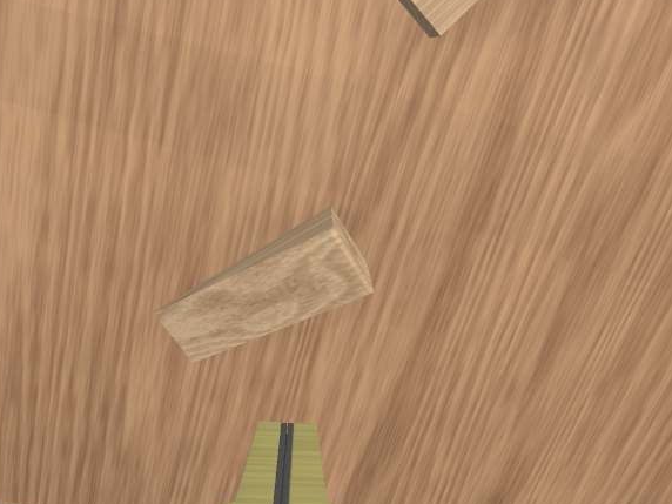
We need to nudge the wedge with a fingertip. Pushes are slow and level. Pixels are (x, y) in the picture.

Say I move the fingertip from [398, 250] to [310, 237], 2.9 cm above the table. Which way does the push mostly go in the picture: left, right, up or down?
left

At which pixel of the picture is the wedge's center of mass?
[282, 282]

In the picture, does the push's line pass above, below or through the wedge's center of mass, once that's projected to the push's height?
Above it

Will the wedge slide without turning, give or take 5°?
No
